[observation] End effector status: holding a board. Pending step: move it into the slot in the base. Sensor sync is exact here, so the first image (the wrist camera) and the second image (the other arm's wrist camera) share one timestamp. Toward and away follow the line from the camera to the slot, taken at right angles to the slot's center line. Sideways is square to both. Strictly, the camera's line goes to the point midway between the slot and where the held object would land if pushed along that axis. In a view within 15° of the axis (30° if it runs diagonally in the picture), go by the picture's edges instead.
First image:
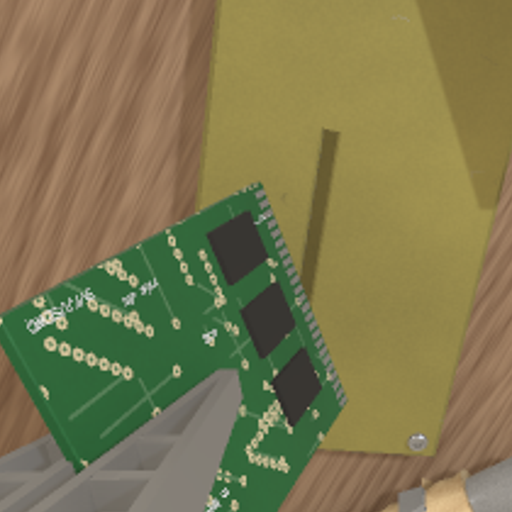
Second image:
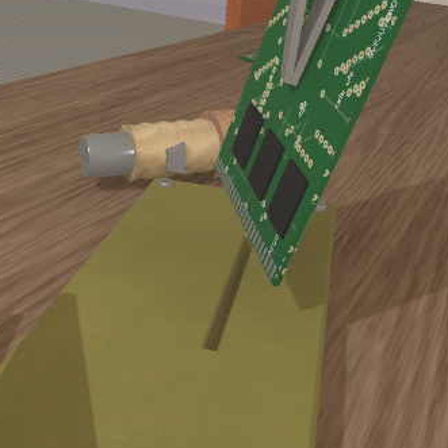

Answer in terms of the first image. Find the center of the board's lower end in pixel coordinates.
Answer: x=303, y=297

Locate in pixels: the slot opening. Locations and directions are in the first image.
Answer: x=312, y=243

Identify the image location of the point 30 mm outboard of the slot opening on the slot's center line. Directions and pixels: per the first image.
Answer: x=298, y=306

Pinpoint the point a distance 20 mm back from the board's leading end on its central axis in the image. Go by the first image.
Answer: x=260, y=339

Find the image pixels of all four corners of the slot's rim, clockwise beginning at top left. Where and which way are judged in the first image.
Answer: x=323, y=131, x=337, y=134, x=302, y=344, x=289, y=343

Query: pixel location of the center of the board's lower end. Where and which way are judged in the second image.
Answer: x=241, y=219

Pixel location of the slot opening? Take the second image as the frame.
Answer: x=233, y=282

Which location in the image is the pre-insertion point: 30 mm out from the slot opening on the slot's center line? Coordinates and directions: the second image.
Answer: x=244, y=168

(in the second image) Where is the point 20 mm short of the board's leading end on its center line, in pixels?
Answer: x=271, y=148

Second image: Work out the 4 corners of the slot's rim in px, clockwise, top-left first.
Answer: x=245, y=234, x=255, y=235, x=216, y=349, x=203, y=346

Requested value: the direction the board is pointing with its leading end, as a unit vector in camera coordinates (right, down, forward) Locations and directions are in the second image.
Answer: [-0.35, 0.86, 0.37]

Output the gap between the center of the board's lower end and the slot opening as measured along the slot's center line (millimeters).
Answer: 14

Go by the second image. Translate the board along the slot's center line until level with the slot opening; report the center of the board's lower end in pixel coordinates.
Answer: x=237, y=269

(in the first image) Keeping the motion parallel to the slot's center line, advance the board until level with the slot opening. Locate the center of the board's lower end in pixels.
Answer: x=309, y=268

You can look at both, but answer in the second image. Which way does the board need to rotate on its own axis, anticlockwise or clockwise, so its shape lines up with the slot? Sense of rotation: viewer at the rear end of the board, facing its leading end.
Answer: Clockwise

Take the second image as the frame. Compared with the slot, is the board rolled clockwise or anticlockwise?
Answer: Anticlockwise

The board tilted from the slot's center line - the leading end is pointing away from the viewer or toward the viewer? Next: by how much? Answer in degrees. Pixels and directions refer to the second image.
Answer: 3.3° away

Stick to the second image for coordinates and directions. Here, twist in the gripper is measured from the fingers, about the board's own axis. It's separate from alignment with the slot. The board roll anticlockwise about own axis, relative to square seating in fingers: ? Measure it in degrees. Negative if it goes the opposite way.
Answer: 12.4

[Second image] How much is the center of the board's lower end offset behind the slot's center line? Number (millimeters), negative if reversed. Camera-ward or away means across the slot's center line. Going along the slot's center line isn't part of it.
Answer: 6

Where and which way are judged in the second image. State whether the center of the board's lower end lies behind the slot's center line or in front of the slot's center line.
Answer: Behind
